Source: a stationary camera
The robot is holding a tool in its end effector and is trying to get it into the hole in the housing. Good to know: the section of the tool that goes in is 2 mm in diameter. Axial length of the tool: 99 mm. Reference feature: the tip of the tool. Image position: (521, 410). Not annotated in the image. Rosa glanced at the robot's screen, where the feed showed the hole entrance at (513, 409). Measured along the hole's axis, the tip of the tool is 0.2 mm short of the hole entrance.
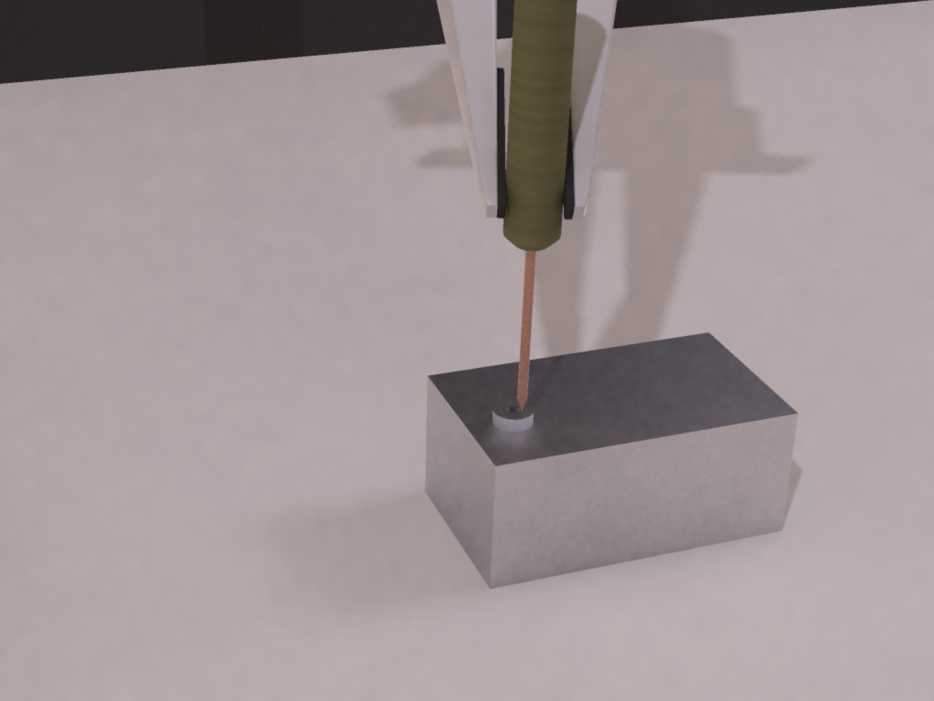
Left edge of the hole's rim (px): (506, 409)
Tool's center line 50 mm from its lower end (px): (535, 180)
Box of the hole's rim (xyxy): [506, 406, 519, 412]
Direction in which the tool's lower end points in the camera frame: [-0.03, 0.86, 0.52]
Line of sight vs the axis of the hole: 61 degrees
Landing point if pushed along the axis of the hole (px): (521, 411)
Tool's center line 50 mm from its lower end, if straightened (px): (533, 172)
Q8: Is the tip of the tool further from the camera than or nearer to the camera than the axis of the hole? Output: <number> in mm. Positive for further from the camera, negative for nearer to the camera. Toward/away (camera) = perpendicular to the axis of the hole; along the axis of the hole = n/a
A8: -0.5
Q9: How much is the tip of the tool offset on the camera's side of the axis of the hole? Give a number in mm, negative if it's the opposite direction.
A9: +0.5
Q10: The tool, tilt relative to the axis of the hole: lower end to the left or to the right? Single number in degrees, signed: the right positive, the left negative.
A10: 0
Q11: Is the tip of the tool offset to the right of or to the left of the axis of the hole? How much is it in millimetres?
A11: Right, 1.6 mm
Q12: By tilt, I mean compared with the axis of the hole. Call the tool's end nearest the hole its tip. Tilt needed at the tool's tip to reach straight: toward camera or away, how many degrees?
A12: Toward, 4°
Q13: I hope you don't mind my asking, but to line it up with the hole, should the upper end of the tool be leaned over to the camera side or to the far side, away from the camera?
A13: Far side
